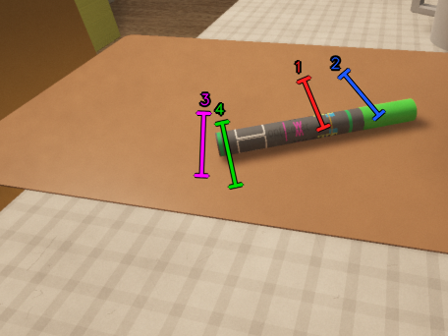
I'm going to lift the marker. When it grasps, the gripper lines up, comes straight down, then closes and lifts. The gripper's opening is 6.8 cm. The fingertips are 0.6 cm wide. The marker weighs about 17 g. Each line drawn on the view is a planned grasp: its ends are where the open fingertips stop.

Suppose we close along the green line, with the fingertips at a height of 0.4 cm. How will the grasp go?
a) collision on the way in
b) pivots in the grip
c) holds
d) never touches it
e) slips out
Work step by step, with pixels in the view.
Open fingertips: (222, 122) and (235, 185)
Way in: clear.
The fingers overlap it by 1.2 cm from their tips.
Width at the pads: 1.5 cm
Once gripped, the pads press on it head-on.
Weight: about 17 g
Center of mass: (319, 126), 6.5 cm horizontally from the middle of where it's gripped
The pads can hold that.
Answer: c
